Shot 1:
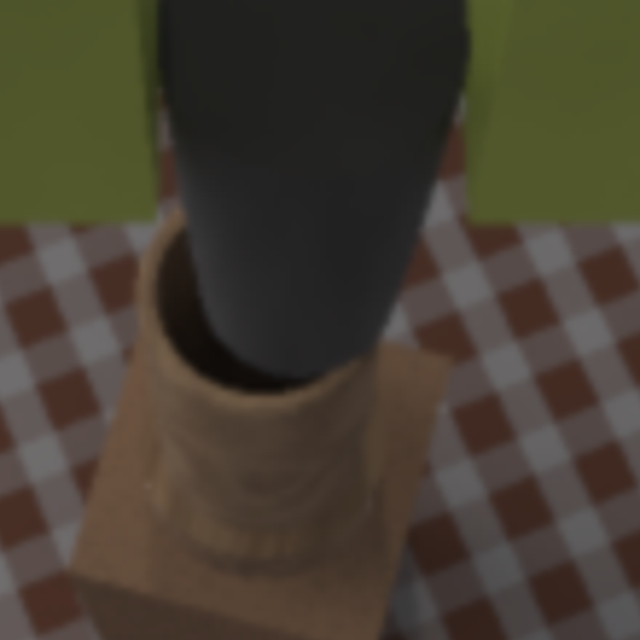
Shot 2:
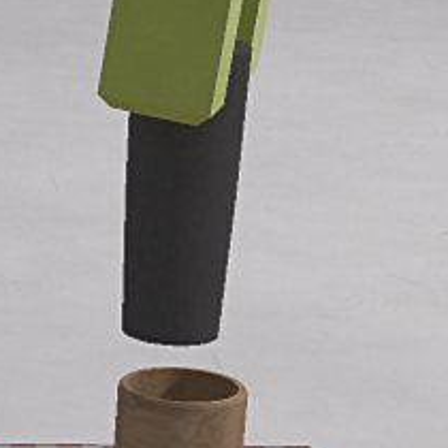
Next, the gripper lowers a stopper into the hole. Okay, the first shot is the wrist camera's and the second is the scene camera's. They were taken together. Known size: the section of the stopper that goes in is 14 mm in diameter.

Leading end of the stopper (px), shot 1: (299, 282)
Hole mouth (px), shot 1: (262, 292)
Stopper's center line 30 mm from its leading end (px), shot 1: (310, 89)
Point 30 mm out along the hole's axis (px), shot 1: (262, 114)
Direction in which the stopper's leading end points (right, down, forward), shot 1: [0.00, 0.25, 0.97]
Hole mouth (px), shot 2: (183, 385)
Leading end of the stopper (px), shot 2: (170, 332)
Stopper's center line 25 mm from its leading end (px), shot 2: (184, 139)
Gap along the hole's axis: 7 mm
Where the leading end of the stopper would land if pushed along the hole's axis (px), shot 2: (165, 388)
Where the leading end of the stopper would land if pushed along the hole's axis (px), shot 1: (297, 318)
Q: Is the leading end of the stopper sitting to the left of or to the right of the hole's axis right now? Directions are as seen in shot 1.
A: Right
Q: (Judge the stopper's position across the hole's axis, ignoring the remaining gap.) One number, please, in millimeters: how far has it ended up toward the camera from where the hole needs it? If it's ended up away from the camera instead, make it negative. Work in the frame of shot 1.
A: +2 mm
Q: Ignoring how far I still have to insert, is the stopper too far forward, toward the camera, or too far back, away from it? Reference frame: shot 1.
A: It's too far forward.
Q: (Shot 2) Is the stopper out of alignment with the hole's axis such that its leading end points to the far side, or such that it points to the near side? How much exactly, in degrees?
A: 0°
